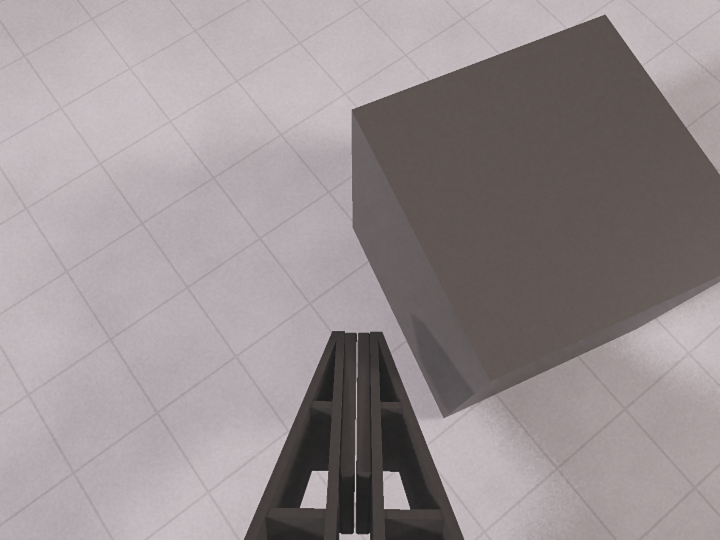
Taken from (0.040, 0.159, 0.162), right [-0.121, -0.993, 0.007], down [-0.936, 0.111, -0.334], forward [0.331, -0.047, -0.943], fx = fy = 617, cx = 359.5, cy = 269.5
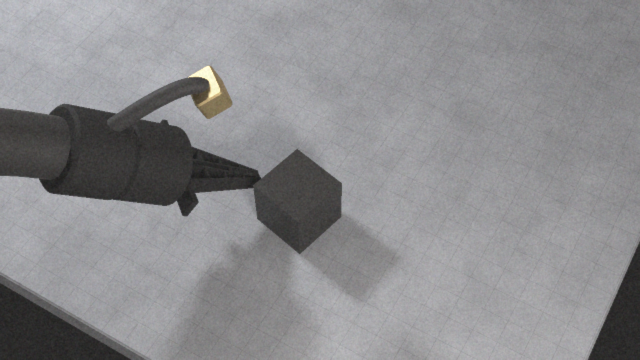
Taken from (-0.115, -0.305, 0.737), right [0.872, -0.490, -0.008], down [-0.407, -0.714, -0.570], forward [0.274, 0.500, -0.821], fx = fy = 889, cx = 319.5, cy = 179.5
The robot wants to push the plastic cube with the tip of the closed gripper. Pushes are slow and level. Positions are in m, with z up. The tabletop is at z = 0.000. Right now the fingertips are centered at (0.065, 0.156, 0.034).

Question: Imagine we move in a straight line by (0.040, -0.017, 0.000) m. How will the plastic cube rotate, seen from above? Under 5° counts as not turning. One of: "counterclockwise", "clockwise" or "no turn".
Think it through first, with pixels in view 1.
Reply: The push goes from (357, 360) to (408, 181).
In view 1, it goes mostly up.
The center of mass is at (516, 236). Projected to the push's height, it's at (521, 229).
The push's line passes left of the center of mass.
Pushing up, left of the center of mass, turns it clockwise.
Answer: clockwise
